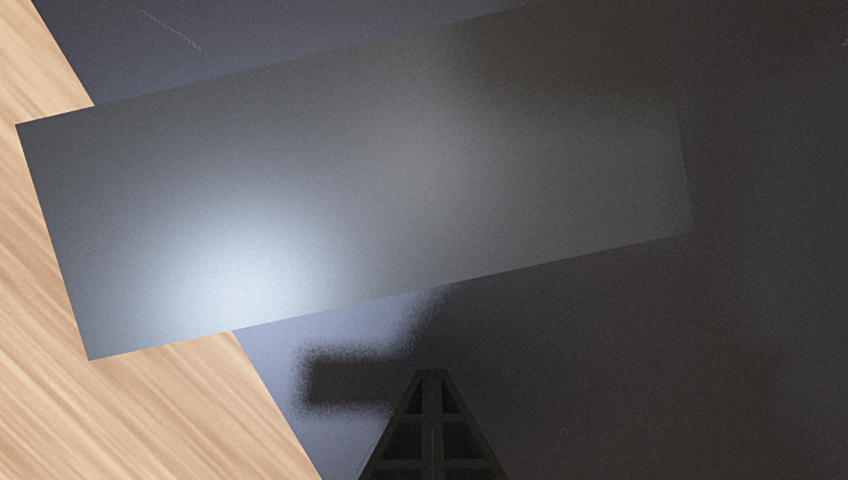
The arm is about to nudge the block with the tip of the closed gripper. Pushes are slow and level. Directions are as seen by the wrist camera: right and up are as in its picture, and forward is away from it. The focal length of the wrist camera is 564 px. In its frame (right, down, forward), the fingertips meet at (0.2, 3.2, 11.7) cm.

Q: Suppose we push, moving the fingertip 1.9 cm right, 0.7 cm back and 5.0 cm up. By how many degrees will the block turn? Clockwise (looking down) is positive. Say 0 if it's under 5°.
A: -24

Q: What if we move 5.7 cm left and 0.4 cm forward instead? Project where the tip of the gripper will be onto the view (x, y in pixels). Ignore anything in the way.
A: (167, 390)

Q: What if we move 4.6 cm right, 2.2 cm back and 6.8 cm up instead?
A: (710, 25)

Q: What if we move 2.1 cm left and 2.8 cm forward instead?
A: (349, 366)
